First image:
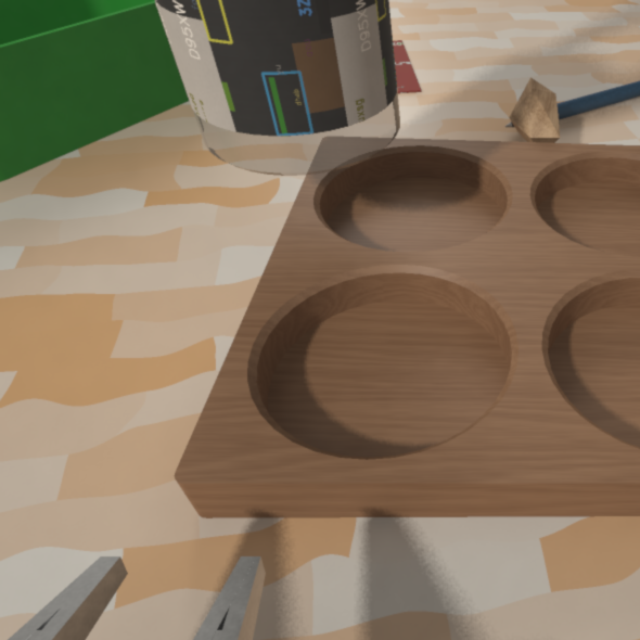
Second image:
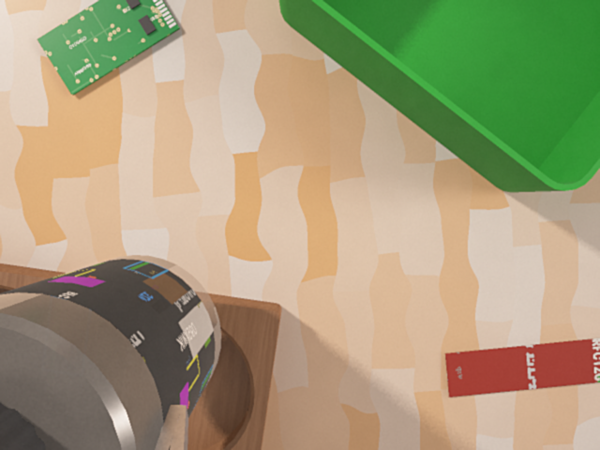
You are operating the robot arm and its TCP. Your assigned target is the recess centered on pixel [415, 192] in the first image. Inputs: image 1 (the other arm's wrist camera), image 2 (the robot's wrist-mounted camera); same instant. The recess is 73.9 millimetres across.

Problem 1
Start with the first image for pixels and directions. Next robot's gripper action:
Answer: Shift the held container 36 mm right. Then guide it straight in.
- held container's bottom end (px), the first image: (306, 130)
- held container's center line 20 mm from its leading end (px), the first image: (293, 72)
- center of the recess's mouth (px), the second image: (171, 392)
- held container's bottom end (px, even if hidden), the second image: (140, 335)
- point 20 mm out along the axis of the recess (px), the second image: (157, 412)
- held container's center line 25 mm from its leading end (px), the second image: (115, 356)
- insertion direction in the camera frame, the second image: [0.00, -0.05, 1.00]
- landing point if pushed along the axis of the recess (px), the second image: (163, 317)
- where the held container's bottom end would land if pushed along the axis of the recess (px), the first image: (321, 202)
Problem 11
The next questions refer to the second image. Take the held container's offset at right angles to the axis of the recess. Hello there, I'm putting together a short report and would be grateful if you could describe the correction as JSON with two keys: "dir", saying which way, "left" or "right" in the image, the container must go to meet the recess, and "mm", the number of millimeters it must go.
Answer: {"dir": "right", "mm": 3}
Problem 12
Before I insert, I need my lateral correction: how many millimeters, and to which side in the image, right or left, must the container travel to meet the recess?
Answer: 3 mm, right
